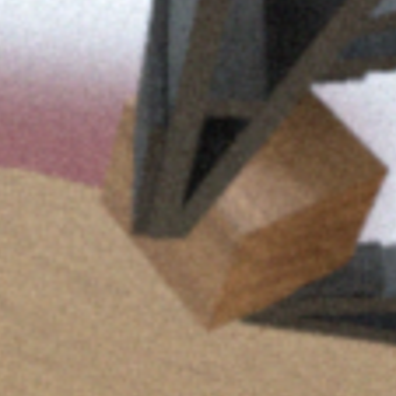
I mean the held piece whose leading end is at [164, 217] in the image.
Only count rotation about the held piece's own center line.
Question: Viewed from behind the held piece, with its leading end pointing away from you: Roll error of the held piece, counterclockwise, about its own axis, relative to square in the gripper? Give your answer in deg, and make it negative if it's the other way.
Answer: +31
